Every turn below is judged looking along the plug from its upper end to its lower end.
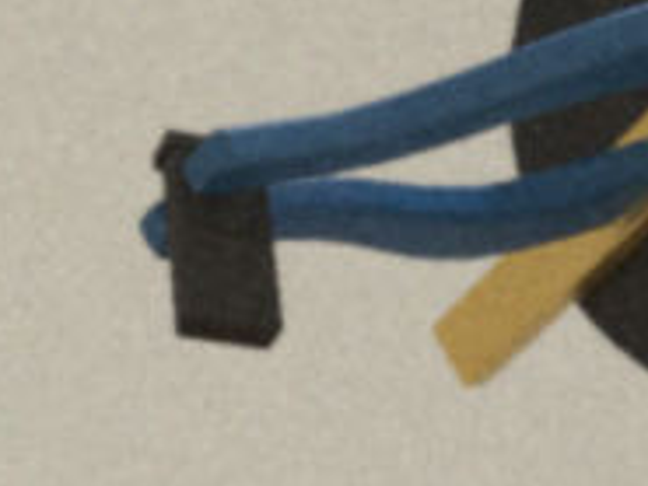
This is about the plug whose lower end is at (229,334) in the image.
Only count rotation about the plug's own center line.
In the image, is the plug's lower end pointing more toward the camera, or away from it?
toward

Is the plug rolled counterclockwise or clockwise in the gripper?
clockwise
